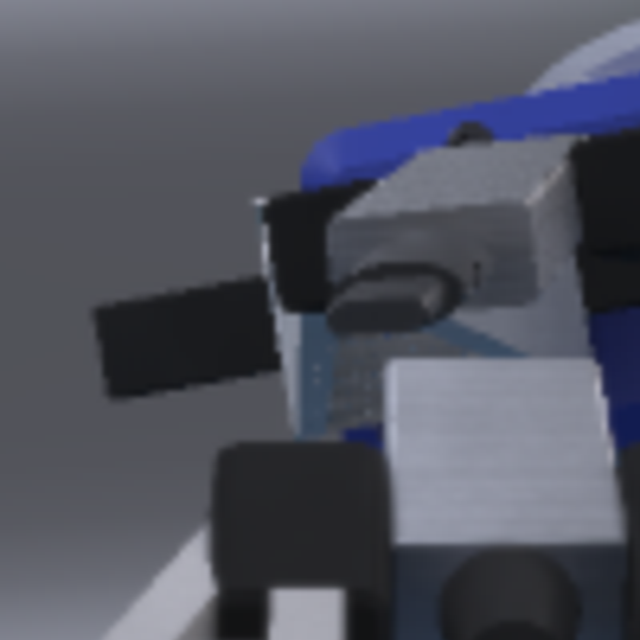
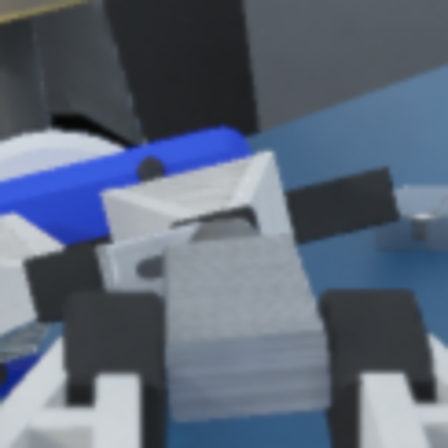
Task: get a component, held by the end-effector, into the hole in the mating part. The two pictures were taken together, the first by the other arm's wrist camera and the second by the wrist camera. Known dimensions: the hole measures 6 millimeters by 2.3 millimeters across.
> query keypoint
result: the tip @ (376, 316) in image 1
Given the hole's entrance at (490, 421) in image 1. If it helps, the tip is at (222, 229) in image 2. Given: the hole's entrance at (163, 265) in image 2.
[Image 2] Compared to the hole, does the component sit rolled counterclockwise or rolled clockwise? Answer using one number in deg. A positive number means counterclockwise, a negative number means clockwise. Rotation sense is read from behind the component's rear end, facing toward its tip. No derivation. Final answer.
-8
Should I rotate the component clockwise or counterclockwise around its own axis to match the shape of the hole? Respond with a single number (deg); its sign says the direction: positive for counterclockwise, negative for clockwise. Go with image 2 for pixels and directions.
+8
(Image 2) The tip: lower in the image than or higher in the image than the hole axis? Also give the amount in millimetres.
3.6 mm higher
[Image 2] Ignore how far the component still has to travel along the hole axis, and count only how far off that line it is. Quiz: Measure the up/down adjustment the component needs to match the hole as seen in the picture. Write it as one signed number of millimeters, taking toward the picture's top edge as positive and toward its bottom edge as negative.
-3.6 mm
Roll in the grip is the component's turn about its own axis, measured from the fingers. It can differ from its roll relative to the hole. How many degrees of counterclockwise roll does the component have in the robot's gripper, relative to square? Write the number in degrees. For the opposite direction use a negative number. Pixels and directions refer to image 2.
+5
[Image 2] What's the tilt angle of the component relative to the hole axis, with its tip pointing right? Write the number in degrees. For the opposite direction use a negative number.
+6
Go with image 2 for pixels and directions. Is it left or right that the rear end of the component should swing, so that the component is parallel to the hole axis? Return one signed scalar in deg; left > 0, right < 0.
-6
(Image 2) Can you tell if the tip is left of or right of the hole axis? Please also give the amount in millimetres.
5.1 mm right
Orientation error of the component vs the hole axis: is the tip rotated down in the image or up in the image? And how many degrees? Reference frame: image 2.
12 degrees up
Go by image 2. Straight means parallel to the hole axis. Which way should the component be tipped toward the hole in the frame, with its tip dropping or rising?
dropping
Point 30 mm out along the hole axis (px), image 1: (473, 239)
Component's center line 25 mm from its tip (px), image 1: (440, 253)
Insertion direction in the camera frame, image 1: [-0.01, 0.34, -0.94]
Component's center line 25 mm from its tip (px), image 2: (231, 279)
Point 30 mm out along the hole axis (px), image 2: (200, 261)
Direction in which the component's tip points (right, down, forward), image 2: [0.01, -0.19, 0.98]
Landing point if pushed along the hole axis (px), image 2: (209, 231)
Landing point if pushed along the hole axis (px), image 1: (377, 379)
